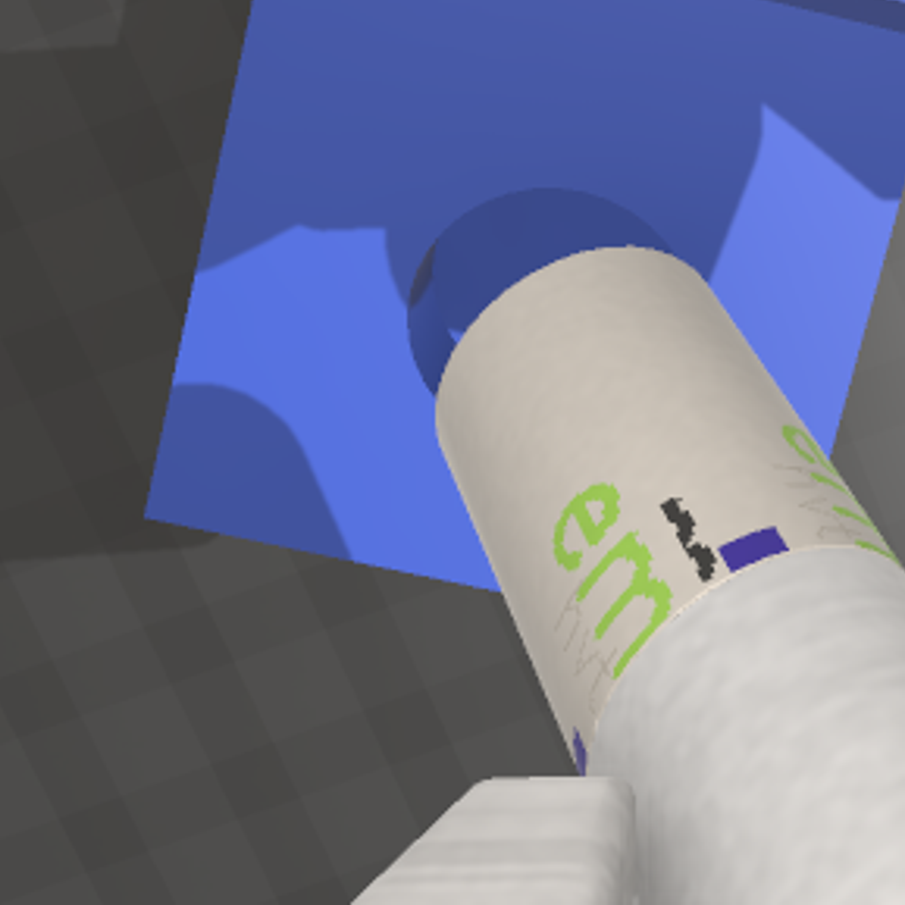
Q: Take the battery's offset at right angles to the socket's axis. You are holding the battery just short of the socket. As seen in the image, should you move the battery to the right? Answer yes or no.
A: No
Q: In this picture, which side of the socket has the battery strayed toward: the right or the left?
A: It has strayed toward the right.
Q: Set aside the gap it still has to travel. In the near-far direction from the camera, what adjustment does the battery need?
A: Move it farther from the camera.
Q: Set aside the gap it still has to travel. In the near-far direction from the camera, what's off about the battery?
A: It's too near the camera.
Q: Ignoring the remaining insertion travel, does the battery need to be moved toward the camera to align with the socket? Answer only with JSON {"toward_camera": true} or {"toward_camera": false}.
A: {"toward_camera": false}
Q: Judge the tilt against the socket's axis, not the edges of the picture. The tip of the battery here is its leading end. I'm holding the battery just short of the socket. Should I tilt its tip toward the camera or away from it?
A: Away from the camera.
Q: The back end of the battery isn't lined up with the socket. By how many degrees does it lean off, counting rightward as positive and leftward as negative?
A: +30°
